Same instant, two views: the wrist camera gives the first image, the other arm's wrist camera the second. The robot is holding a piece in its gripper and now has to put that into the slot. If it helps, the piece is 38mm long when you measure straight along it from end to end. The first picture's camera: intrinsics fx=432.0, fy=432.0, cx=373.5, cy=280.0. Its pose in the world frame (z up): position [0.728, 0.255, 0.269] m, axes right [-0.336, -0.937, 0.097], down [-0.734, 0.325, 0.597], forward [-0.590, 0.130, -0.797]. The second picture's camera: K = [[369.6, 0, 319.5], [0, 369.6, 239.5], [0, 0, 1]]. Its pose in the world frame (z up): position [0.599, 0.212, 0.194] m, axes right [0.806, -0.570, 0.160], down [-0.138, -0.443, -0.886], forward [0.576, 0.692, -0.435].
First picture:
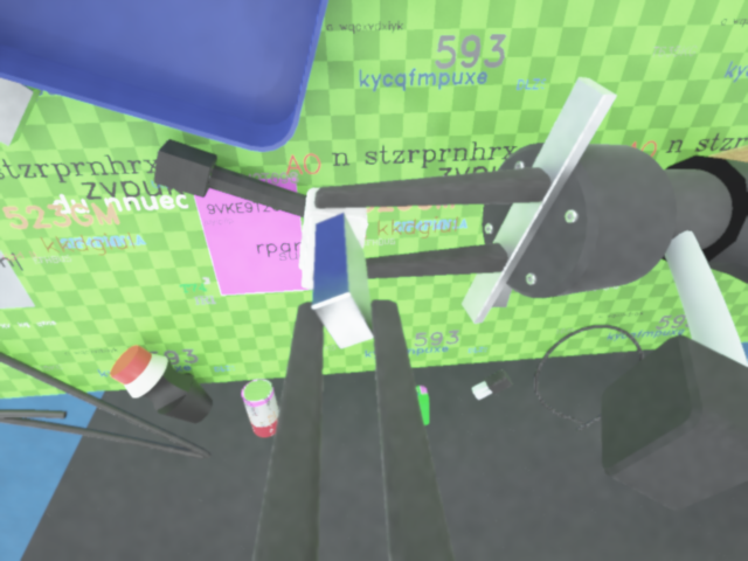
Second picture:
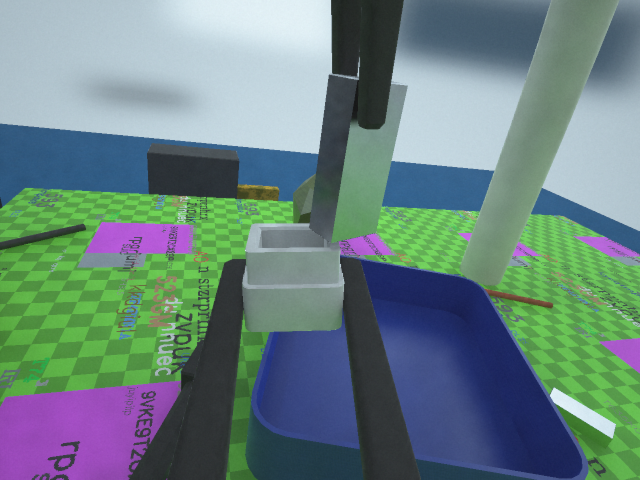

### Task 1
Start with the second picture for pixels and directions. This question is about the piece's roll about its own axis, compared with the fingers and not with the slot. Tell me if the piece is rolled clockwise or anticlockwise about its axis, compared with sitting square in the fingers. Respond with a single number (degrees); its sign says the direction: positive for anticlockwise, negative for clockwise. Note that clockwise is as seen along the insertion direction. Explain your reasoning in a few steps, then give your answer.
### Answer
Across its tip, its midline runs from x=319, y=236 to x=363, y=226
Square in the fingers, that would run from x=314, y=231 to x=369, y=231
So it's rolled about 23° anticlockwise
Final answer: 23

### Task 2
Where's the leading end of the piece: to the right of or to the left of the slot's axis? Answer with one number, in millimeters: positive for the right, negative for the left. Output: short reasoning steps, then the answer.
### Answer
Tip at x=342, y=231, slot at x=293, y=236
Gap along the axis ≈ 1.8 mm
Pushed straight in, it lands at x=342, y=237
Its miss has a component of 49.2 px to the right
Scale that way ≈ 3.69 px/mm
Offset = 49.2 / 3.69 = 13.3 mm
Final answer: 13.3

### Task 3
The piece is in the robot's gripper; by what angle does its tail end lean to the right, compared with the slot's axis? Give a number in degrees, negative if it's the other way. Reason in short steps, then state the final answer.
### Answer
Tip at x=342, y=231
20 mm back along its center line: x=355, y=158
If it were straight, that would be at x=346, y=157
The difference has a component of 8.6 px to the right
At about 4.07 px/mm, that's 8.6 / 4.07 = 2.1 mm
Its tail end leans asin(2.1 / 20) = 6° that way, so its tip points to the left
Final answer: 6

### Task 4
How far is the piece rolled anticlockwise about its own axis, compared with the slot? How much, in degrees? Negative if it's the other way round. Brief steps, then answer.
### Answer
Across its tip, its midline runs from x=319, y=236 to x=363, y=226
Matched to the slot, that would run from x=313, y=228 to x=371, y=233
So it's rolled about 33° anticlockwise
Final answer: 33
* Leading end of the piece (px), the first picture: x=340, y=237
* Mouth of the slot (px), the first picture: x=331, y=264
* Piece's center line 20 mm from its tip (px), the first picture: x=342, y=277
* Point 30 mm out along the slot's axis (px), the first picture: x=330, y=336
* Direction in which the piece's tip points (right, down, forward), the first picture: [-0.09, -0.62, 0.78]
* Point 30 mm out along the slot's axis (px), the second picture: x=292, y=121
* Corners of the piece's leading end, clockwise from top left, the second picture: x=308, y=228, x=352, y=220, x=375, y=233, x=330, y=244
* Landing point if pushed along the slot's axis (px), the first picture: x=340, y=233
